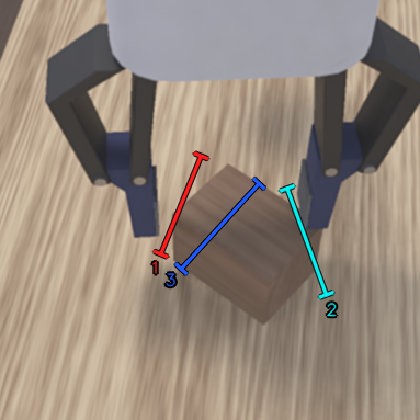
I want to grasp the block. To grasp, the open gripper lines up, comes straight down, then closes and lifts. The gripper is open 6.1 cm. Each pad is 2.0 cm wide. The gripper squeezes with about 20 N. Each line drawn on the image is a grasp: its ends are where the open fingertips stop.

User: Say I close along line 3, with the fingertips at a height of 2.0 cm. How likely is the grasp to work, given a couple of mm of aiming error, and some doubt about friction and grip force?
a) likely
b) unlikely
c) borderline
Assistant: a
